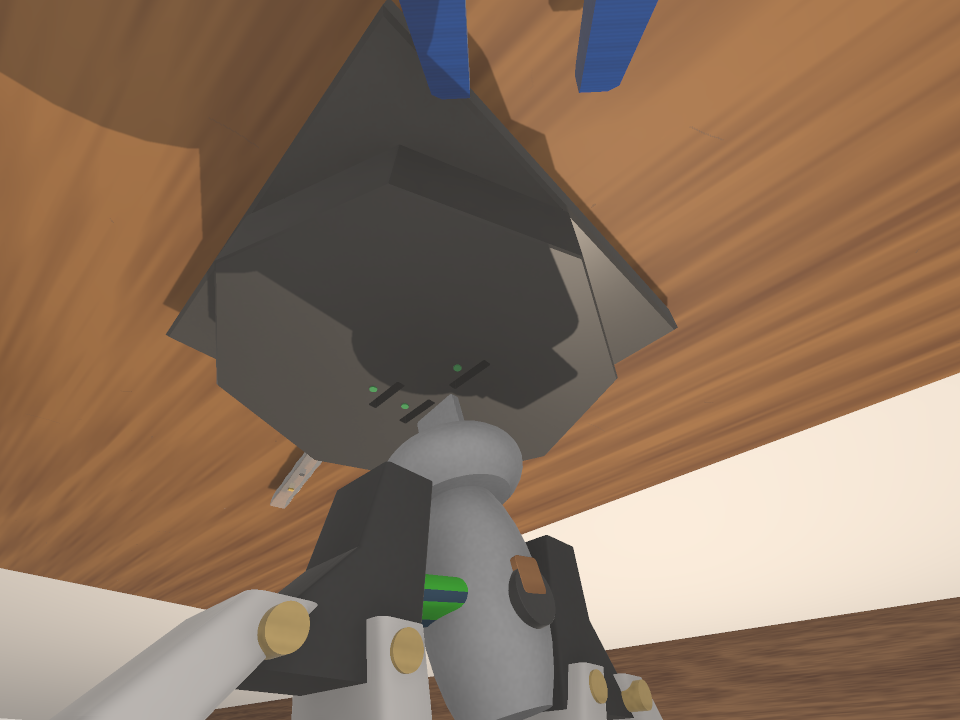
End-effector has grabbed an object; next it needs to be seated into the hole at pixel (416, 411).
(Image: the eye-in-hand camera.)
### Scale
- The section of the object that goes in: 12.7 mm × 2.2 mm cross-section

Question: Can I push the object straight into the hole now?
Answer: No. Tilt the object's back end 13° left, pivoting on its tip. Move the object 5 mm left and 13 mm away from the camera. Then slide it straight in.

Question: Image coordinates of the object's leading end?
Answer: [436, 409]

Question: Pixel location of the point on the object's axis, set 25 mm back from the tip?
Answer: [458, 504]

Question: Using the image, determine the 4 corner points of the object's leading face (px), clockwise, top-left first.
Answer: [417, 422], [450, 393], [456, 396], [423, 424]

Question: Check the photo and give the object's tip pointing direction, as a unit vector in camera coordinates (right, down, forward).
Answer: [-0.24, -0.69, 0.68]

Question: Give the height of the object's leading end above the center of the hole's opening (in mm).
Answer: 9

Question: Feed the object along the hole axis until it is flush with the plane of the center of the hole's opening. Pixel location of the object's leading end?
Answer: [438, 382]

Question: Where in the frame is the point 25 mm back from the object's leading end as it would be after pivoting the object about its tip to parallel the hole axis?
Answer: [430, 508]
